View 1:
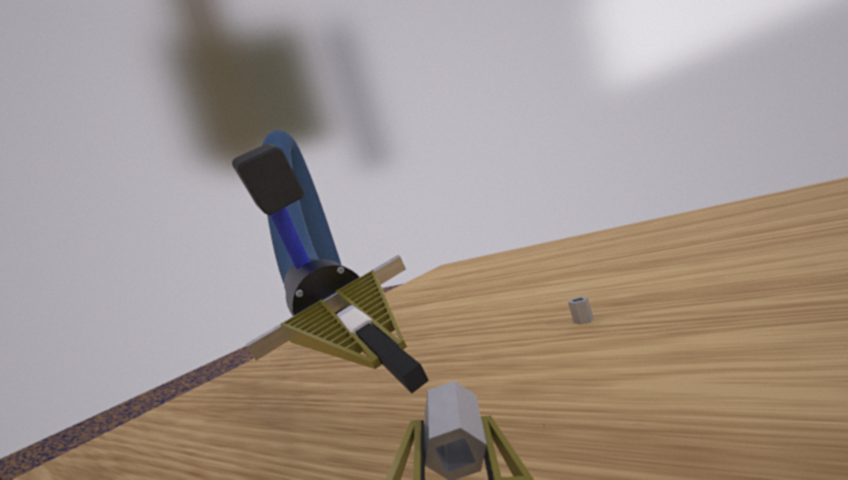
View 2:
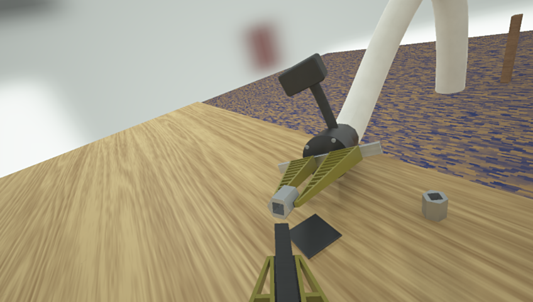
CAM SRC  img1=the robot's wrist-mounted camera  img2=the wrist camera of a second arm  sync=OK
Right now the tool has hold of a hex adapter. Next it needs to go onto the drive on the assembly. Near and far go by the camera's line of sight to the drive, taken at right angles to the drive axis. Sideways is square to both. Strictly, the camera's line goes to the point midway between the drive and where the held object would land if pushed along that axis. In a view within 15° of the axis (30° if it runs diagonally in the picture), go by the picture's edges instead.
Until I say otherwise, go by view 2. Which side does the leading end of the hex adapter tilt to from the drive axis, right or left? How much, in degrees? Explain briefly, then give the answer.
Leading end at (278, 208)
20 mm back along its center line: (288, 196)
If it were straight, that would be at (277, 196)
The difference has a component of 11.4 px right
At about 1.18 px/mm, that's 11.4 / 1.18 = 9.7 mm
Its rear end leans asin(9.7 / 20) = 29° that way, so its leading end points left
=> Left, 29°
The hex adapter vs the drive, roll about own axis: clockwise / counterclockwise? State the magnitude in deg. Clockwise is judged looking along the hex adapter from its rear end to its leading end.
Clockwise, 1°
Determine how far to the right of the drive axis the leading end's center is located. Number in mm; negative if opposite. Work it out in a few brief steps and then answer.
Leading end at (278, 208), drive at (281, 229)
Gap along the axis ≈ 25.9 mm
Pushed straight on, it lands at (279, 228)
Its miss has a component of 2.0 px left
Scale that way ≈ 1.49 px/mm
Offset = 2.0 / 1.49 = 1.3 mm
=> -1.3
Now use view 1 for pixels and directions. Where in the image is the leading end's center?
(450, 404)
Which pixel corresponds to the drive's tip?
(416, 378)
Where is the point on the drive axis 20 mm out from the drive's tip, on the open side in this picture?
(439, 399)
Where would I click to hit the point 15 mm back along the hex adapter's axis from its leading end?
(453, 435)
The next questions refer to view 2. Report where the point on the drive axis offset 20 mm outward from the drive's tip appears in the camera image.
(280, 213)
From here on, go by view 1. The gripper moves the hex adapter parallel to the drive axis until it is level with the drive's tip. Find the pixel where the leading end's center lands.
(418, 376)
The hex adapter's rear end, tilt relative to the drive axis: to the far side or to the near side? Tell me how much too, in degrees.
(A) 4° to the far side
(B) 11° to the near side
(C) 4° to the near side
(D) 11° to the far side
B
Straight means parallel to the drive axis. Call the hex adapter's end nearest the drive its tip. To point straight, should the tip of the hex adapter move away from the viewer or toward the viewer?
toward
